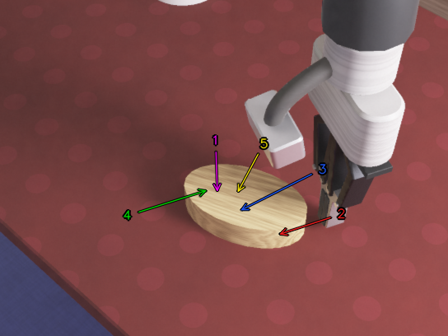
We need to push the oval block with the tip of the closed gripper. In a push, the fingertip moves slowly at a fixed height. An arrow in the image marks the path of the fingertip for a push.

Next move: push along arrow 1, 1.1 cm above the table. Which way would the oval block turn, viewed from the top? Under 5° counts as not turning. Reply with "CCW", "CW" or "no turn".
CCW
